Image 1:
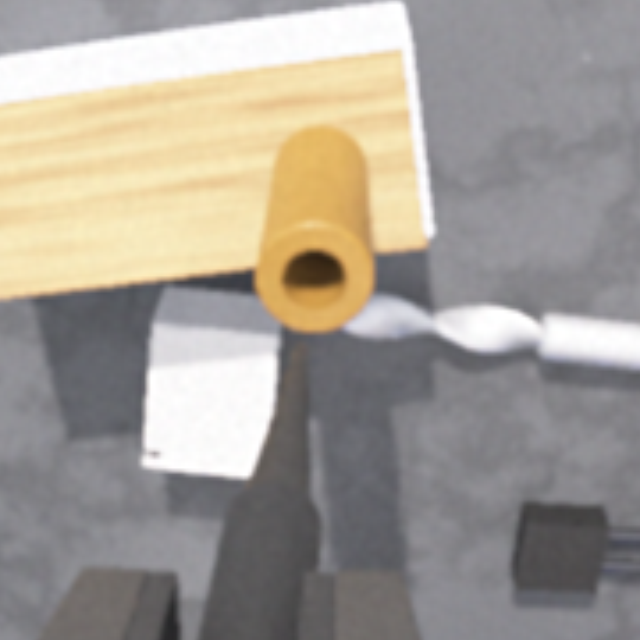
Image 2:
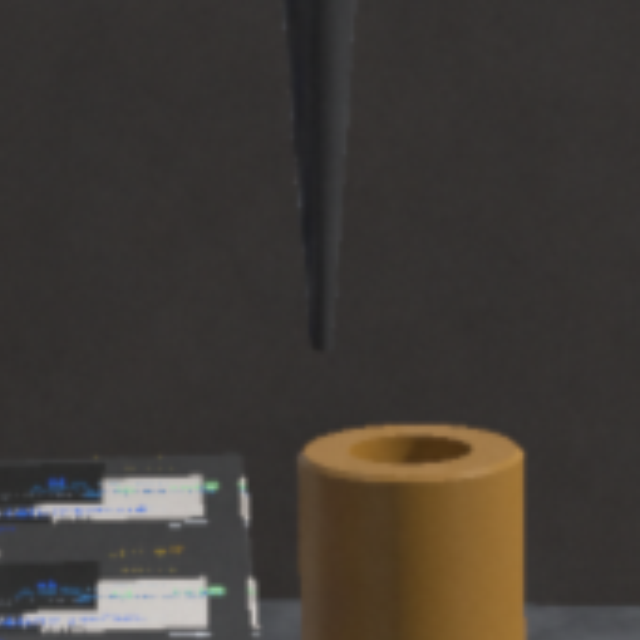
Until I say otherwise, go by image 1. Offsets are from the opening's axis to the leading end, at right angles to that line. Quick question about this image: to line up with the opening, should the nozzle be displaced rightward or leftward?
It should be displaced rightward.
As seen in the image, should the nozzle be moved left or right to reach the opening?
Right
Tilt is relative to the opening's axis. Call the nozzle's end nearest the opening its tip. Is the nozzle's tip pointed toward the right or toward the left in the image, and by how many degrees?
Toward the right, 2°
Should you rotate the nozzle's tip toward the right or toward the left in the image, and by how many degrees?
Toward the left, 2°
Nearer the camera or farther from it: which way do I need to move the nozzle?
Nearer the camera.
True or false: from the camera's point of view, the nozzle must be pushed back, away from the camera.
False
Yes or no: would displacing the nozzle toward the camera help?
Yes
